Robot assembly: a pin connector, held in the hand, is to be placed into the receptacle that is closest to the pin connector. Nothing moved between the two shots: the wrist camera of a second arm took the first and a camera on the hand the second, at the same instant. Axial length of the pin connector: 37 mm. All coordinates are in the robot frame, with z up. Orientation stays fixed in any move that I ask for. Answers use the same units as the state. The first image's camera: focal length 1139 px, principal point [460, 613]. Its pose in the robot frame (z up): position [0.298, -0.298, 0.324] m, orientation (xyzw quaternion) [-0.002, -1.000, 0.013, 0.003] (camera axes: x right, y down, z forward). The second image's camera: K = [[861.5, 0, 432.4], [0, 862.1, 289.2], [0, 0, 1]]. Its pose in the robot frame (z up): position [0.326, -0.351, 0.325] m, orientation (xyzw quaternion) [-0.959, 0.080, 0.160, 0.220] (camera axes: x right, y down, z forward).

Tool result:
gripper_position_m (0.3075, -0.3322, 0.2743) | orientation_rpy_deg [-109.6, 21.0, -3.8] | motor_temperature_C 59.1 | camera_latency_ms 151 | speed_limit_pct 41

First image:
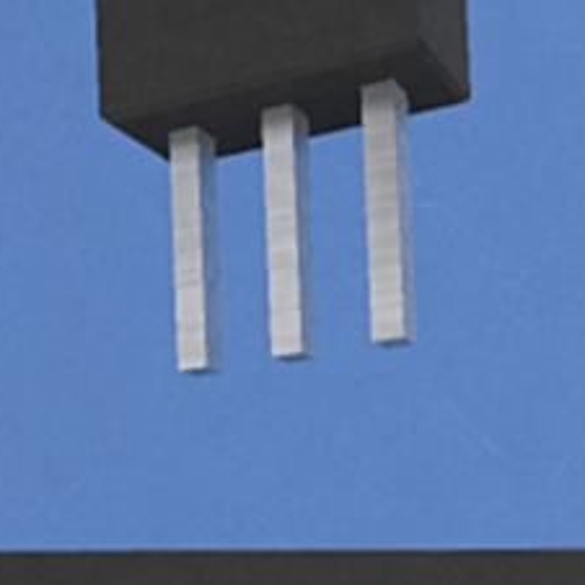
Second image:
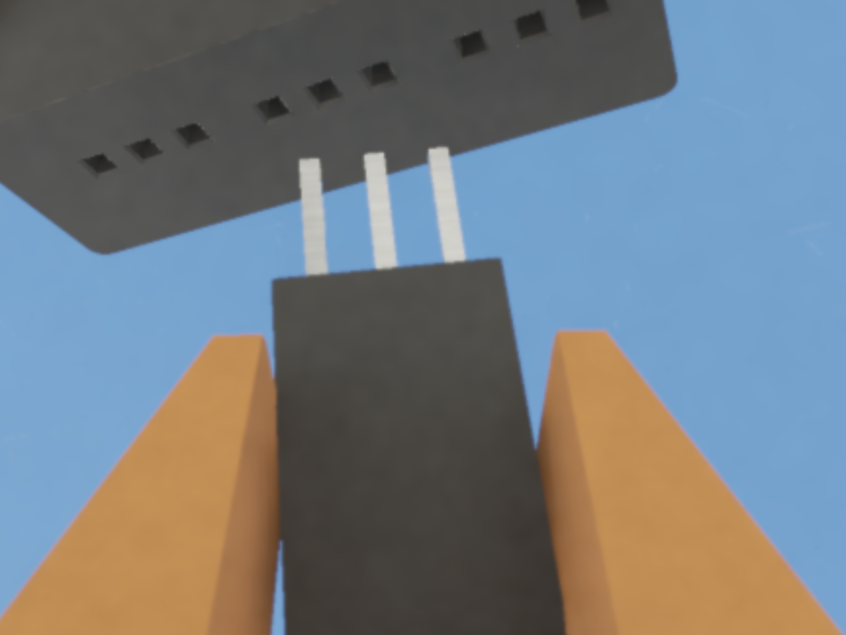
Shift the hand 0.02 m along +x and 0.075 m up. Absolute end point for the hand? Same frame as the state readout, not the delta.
(0.3275, -0.3322, 0.3493)
